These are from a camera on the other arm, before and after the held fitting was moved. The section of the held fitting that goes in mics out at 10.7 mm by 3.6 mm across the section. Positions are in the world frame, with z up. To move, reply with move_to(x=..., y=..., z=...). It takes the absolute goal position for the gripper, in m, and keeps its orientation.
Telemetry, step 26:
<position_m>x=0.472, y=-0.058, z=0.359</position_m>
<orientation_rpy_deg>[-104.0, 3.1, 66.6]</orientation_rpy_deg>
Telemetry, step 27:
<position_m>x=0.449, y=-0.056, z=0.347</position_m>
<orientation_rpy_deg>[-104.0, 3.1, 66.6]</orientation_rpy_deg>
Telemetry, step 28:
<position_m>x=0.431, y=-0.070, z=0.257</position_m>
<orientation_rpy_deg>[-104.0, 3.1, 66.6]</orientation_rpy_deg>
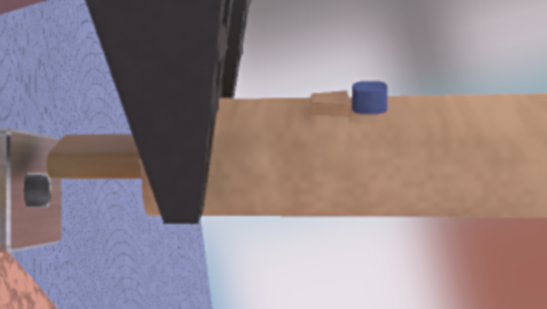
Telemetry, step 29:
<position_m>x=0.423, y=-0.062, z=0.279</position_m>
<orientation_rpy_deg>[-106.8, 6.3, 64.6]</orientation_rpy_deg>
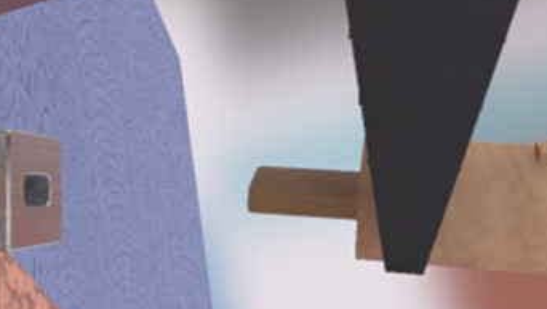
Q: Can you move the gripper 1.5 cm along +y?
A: move_to(x=0.423, y=-0.047, z=0.279)
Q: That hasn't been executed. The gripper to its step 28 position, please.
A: move_to(x=0.431, y=-0.070, z=0.257)
